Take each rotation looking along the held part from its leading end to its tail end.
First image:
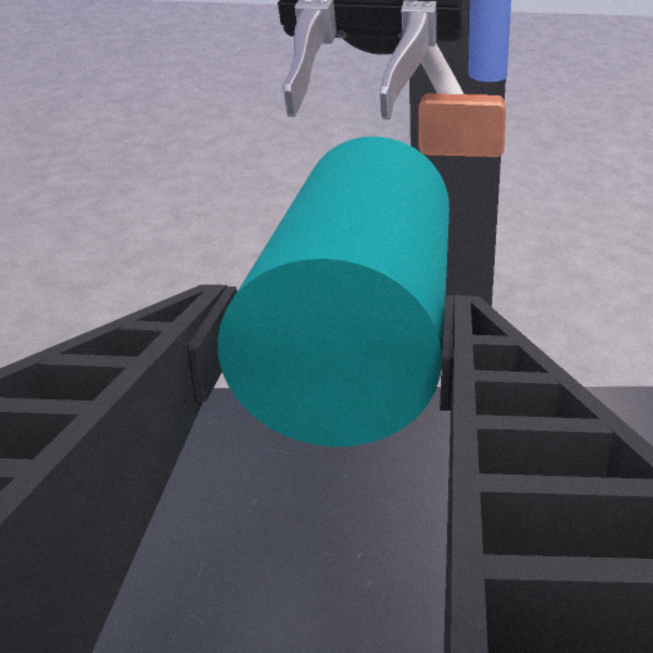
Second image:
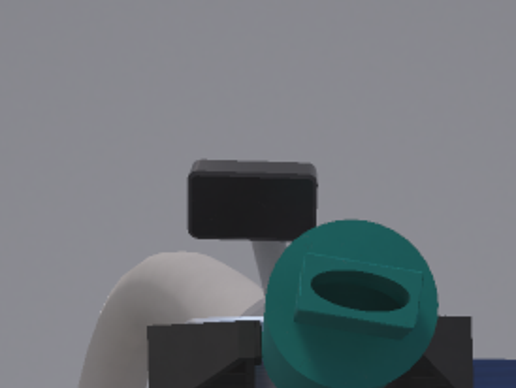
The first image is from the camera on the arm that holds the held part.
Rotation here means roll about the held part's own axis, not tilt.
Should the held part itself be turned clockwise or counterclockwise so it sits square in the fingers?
counterclockwise

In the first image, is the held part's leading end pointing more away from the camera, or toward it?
away
